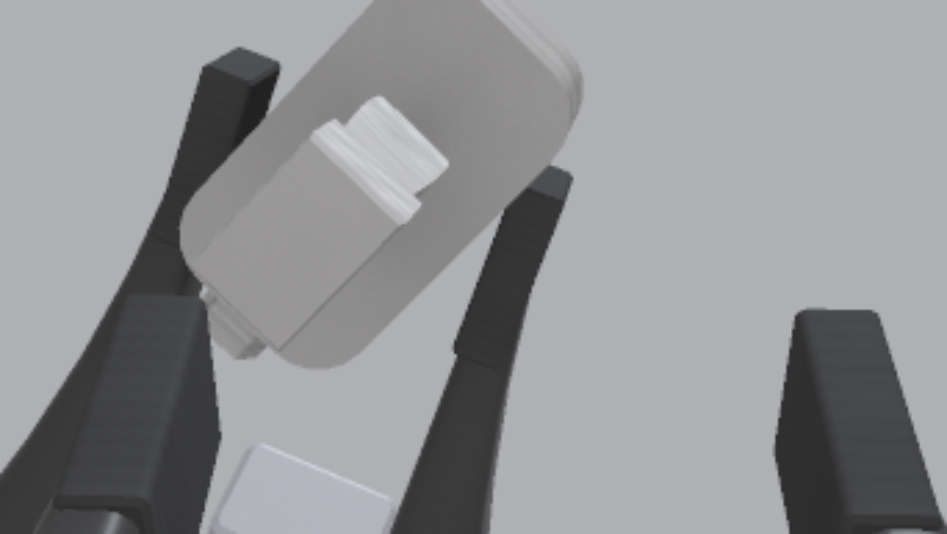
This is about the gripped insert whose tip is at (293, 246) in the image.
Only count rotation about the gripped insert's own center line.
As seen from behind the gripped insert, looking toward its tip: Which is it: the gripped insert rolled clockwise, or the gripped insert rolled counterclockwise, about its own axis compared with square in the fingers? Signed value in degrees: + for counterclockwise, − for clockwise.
23.8
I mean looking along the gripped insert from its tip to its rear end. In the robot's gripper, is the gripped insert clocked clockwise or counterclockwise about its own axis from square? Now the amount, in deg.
Clockwise, 23.8°
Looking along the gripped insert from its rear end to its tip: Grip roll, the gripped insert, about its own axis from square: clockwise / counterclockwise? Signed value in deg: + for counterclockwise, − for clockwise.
23.8
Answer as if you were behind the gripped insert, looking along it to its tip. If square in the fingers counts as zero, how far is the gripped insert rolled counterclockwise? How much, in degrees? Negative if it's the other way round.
23.8
